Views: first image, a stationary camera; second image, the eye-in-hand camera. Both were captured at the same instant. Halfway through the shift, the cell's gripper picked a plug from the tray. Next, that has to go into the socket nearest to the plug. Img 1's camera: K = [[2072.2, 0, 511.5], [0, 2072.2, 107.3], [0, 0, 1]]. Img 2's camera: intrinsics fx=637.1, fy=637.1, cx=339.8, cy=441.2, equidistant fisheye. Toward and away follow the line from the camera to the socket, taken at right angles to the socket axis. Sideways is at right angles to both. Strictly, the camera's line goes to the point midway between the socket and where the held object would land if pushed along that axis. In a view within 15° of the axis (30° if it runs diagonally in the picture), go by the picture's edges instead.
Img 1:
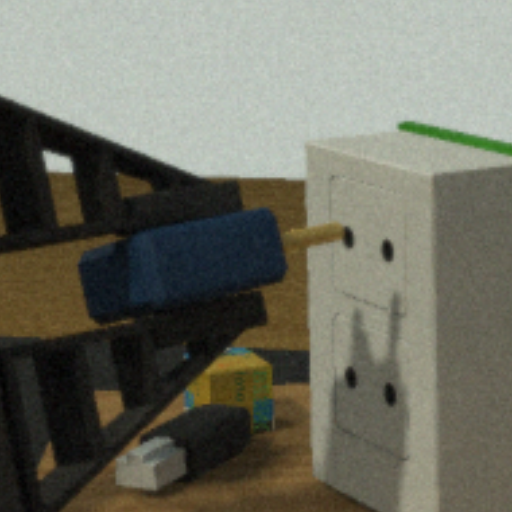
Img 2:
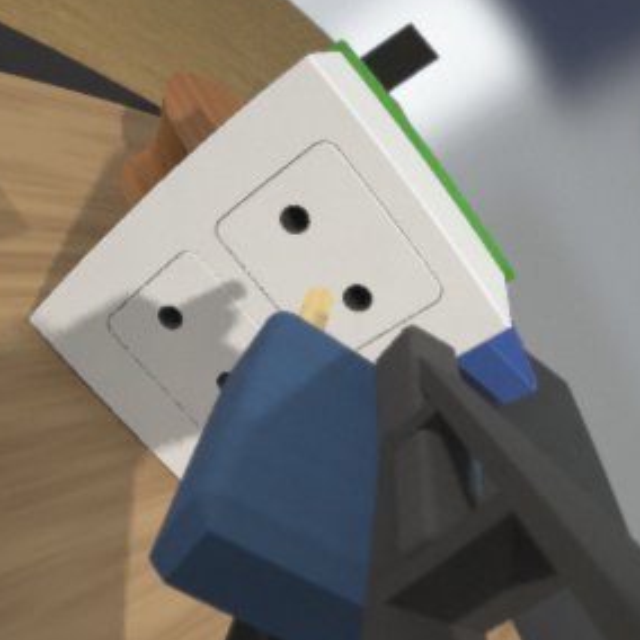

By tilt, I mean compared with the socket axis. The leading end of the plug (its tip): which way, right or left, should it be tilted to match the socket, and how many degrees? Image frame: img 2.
Right, 4.4°
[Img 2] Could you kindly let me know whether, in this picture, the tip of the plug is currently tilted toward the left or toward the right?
The tip is tilted toward the left.
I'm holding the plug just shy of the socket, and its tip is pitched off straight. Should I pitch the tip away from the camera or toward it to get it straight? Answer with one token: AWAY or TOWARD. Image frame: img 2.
AWAY
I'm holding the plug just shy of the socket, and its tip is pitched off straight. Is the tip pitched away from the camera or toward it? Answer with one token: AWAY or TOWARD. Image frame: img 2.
TOWARD
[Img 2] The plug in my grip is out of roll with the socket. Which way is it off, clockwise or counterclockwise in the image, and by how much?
Counterclockwise, by 17.5°.
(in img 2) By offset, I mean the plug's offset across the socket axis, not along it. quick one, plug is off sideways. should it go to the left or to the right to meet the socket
to the left
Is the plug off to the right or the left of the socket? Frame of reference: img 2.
It's off to the right.
